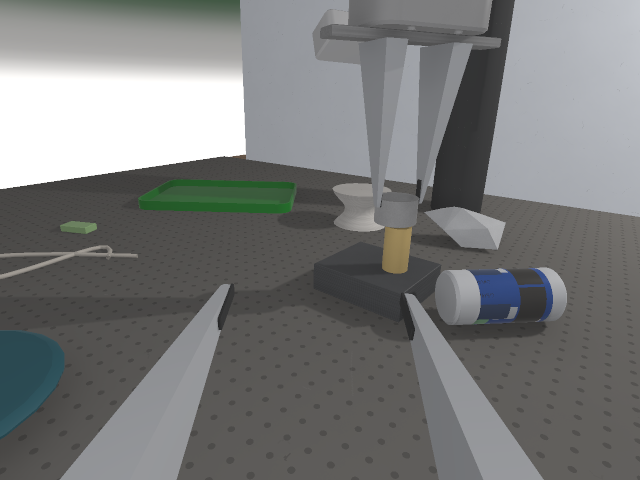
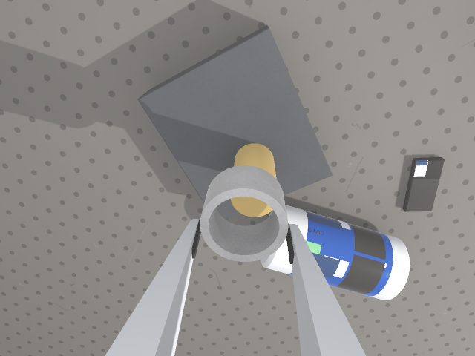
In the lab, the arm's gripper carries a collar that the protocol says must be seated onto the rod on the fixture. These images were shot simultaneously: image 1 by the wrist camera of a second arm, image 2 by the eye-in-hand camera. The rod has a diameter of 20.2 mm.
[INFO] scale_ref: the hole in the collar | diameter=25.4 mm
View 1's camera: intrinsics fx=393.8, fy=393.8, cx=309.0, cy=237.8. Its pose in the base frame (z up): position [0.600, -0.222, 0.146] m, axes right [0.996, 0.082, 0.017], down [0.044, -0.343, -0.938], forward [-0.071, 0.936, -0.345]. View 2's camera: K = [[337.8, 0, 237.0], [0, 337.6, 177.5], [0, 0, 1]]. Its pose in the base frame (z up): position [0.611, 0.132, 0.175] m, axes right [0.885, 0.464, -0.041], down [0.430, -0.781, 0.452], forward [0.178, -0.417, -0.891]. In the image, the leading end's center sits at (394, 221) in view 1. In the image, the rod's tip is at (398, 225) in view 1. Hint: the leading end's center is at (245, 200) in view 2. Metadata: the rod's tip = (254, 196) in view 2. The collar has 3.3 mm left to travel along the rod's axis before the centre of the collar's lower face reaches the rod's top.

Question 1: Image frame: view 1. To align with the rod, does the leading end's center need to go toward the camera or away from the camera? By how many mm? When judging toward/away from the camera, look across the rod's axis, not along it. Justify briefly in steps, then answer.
View 1: leading end at (394, 221), rod at (398, 225)
View 2: leading end at (245, 200), rod at (254, 196)
Let g be the gap along the axis, d the offset away from view 1's camera, and s the offset to the right in view 1
s ≈ -3.3 mm
In view 1 it looks 2.5 mm out along the axis: 0.95 g + 0.3 d = 2.5
In view 2 it looks 1.3 mm out along the axis: 0.5 g - 0.68 d + 0.53 s = 1.3
Solving: g = 3.3 mm, d = -2.1 mm
Answer: Away, 2.1 mm
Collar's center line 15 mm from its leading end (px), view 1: (396, 202)
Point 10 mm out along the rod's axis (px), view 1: (400, 212)
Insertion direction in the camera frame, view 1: [-0.02, 0.94, 0.35]
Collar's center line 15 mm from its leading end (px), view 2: (244, 220)
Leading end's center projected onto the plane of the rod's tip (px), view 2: (245, 196)
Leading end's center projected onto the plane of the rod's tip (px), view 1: (394, 225)

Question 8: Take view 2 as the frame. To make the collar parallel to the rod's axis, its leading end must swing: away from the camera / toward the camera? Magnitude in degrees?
Toward, 1 degree
